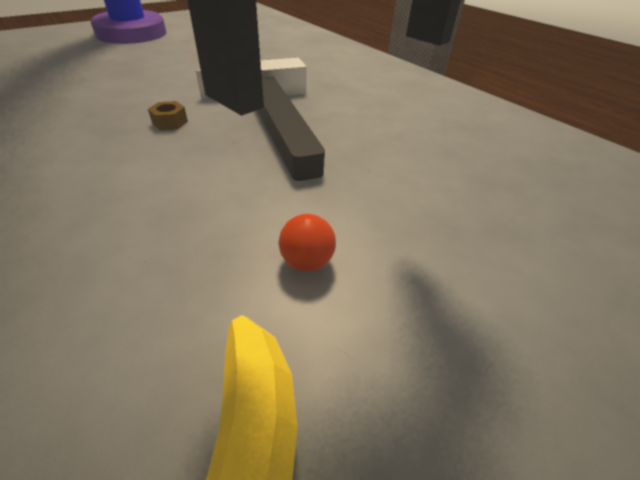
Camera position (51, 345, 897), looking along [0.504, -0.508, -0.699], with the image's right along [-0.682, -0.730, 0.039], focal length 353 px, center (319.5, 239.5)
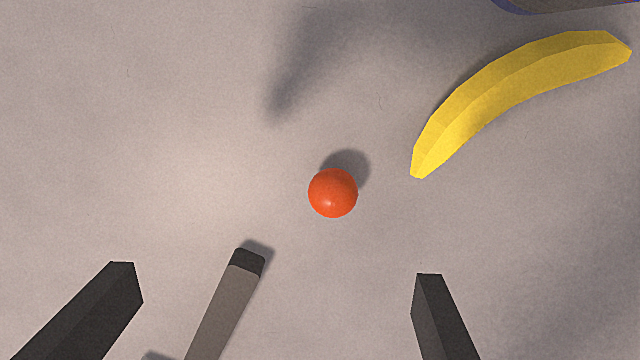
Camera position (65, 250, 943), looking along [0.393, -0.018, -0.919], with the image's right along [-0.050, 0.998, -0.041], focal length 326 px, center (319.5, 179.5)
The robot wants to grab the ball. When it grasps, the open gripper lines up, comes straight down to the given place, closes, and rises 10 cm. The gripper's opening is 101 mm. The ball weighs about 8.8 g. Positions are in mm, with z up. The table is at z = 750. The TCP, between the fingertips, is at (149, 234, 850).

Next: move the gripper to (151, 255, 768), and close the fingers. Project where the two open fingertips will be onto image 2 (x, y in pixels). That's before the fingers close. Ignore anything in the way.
(249, 195) and (418, 200)

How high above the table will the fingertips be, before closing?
18 mm

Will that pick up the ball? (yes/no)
yes

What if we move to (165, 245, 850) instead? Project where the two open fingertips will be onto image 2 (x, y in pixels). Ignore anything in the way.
(175, 317) and (436, 328)

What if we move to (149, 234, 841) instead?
(151, 266) and (407, 277)

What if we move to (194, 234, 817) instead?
(189, 308) and (384, 316)

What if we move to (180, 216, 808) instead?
(157, 274) and (349, 281)
